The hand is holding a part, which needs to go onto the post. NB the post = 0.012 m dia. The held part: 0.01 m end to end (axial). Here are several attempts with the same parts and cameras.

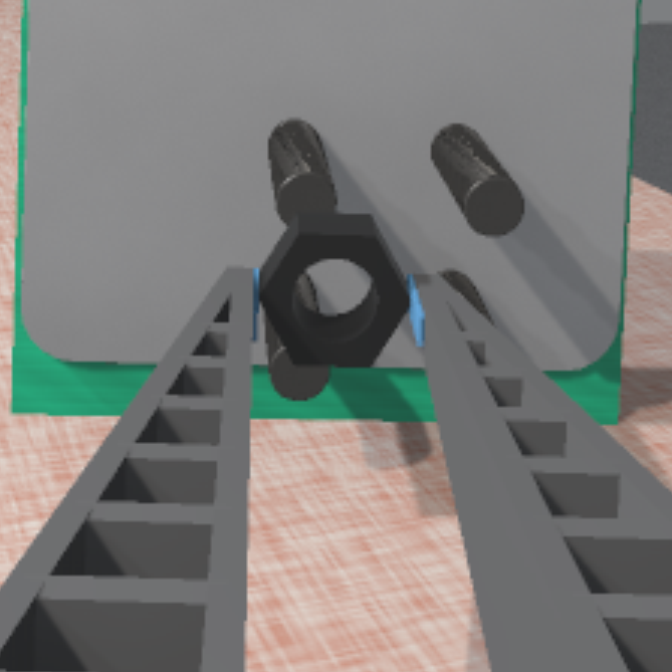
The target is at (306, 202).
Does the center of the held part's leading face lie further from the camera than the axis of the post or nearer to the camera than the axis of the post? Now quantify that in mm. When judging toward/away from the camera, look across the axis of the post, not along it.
nearer, 4.2 mm
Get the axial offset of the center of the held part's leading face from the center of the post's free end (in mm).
49.0 mm

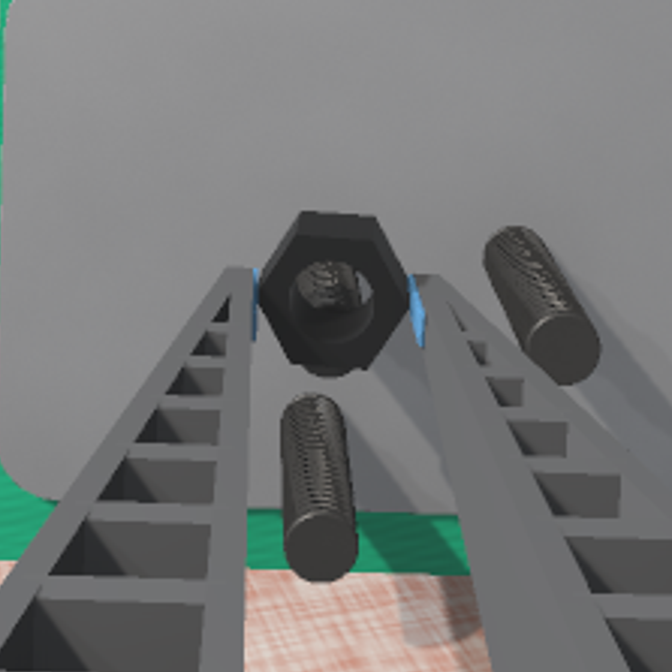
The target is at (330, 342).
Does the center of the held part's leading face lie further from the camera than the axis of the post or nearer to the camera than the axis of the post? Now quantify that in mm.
nearer, 10.9 mm
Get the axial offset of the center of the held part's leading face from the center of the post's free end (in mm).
1.3 mm

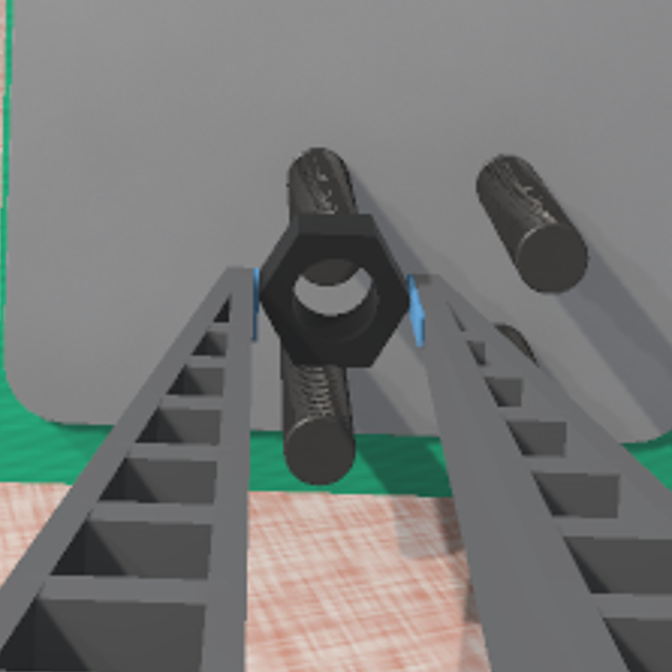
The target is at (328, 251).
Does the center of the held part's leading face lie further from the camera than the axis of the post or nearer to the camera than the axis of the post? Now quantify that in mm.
0.0 mm
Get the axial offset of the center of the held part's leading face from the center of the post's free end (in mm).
10.2 mm

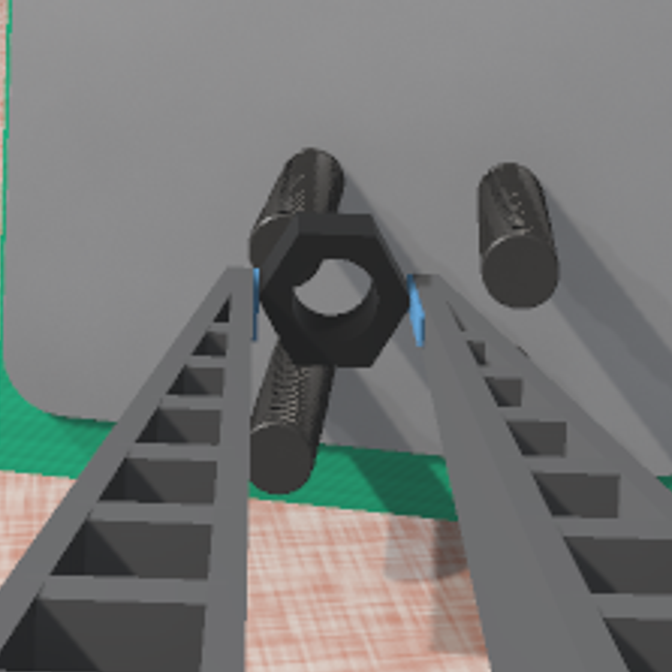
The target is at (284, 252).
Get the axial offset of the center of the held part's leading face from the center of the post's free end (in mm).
2.8 mm

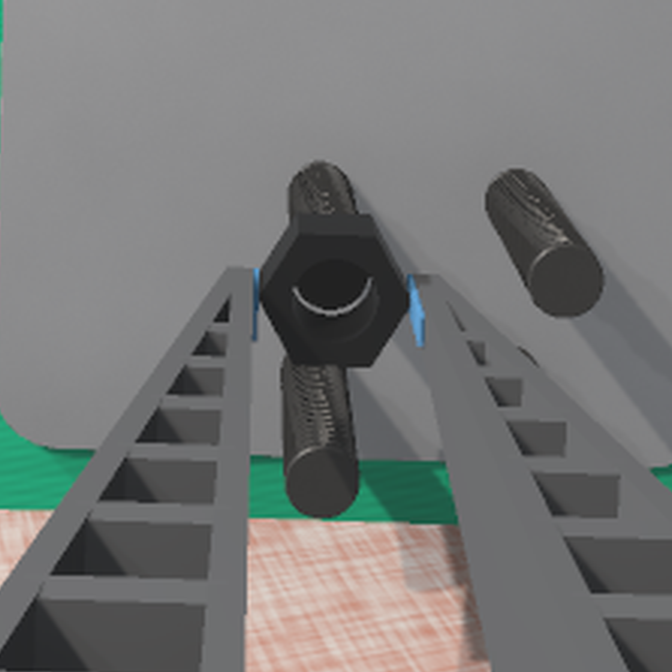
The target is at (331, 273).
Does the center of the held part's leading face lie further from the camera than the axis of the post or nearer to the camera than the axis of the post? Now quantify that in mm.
0.0 mm
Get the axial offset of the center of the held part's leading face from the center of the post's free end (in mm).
0.5 mm

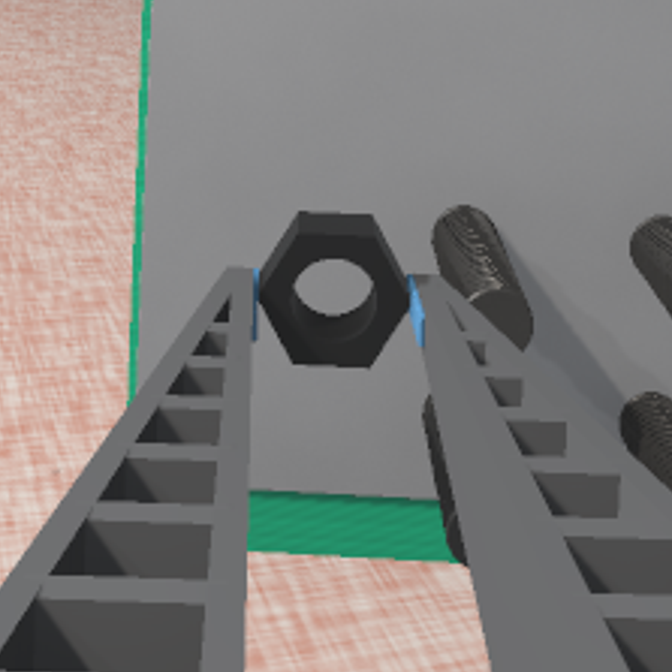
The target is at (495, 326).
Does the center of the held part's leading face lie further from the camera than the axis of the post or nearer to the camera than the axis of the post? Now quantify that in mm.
nearer, 12.7 mm
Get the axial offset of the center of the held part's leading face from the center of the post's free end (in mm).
0.2 mm

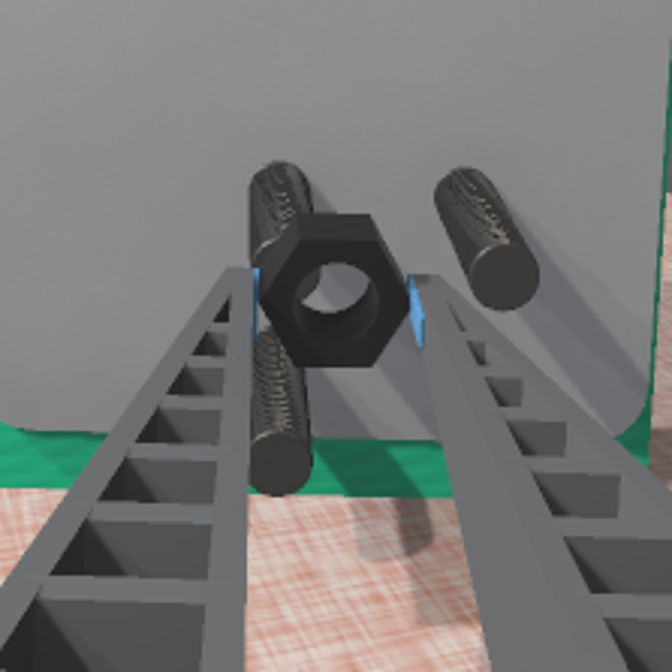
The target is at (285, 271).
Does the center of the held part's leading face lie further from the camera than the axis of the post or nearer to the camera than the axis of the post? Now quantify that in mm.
nearer, 4.6 mm
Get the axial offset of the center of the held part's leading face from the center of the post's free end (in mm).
14.4 mm

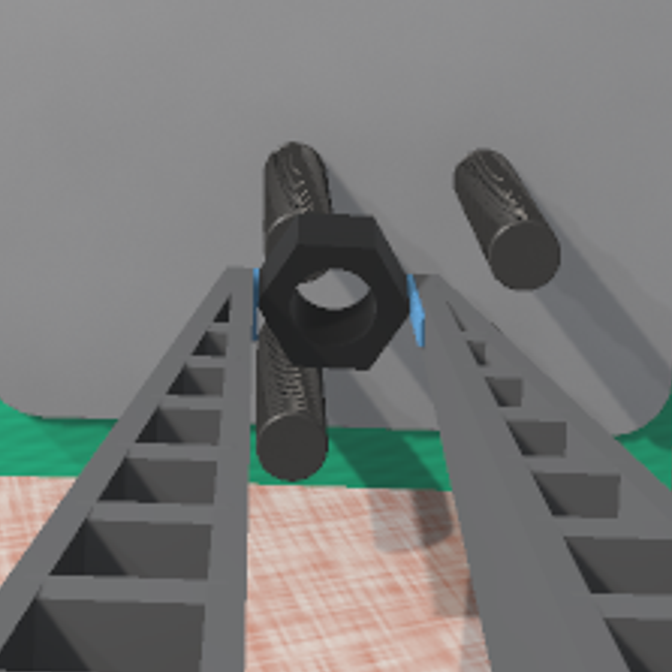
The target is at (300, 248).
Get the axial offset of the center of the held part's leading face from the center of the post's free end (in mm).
10.0 mm
